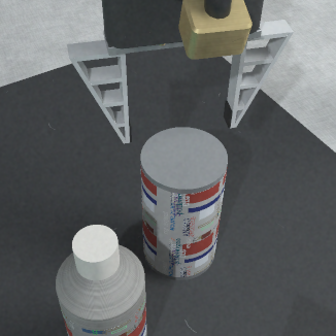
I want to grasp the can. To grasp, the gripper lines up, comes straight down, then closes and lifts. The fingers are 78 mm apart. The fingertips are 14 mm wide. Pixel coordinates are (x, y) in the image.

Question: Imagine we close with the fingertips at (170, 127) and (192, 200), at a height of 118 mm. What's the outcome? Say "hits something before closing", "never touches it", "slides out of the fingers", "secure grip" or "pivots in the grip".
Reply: secure grip
